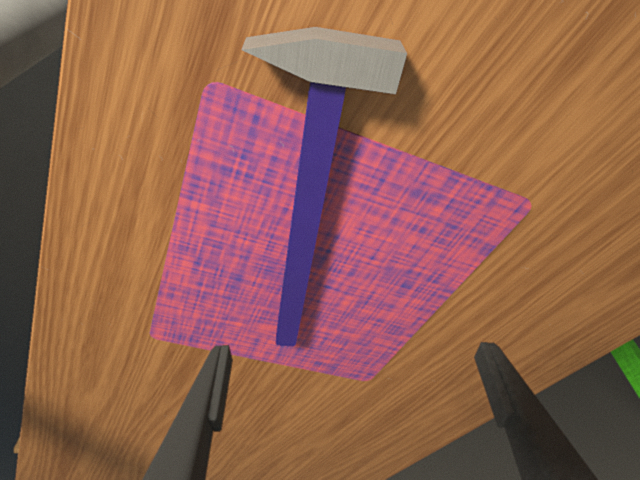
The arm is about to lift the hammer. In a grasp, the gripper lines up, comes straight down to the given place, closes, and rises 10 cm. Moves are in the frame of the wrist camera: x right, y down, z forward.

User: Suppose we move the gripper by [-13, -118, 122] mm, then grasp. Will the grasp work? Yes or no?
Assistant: No

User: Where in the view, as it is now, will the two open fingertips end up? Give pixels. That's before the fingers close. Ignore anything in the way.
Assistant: [255, 77] and [367, 76]

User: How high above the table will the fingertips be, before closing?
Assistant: 4 mm

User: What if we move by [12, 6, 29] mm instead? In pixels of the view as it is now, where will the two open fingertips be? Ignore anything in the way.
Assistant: [289, 344] and [480, 342]

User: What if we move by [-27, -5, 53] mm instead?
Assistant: [190, 299] and [353, 297]
